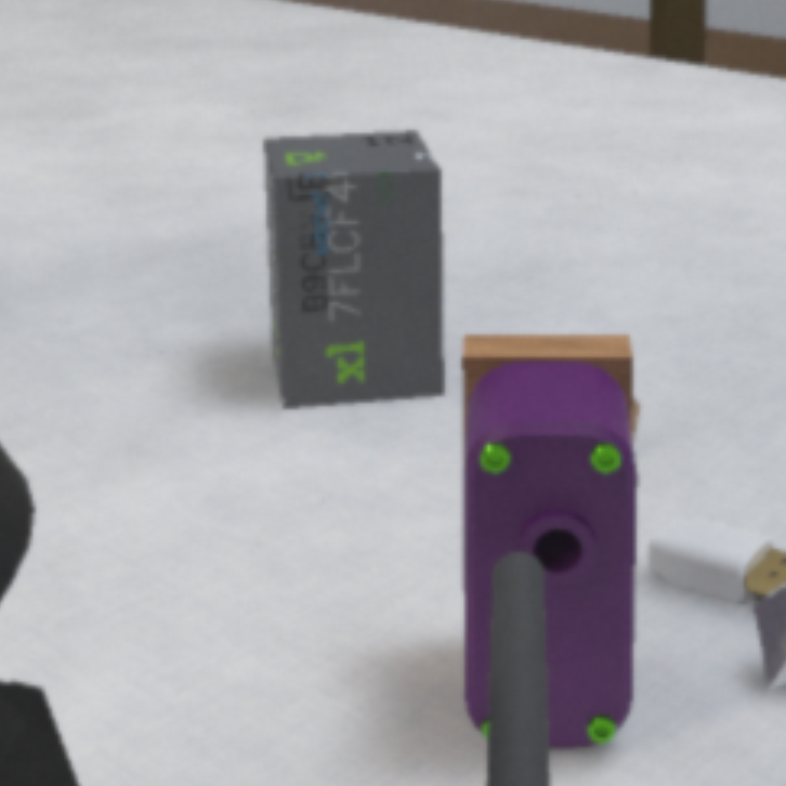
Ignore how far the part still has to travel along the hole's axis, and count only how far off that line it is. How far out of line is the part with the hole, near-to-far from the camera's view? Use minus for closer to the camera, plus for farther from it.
-13 mm
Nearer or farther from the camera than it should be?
nearer
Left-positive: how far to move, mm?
-6 mm
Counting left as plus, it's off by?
6 mm
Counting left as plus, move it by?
-6 mm
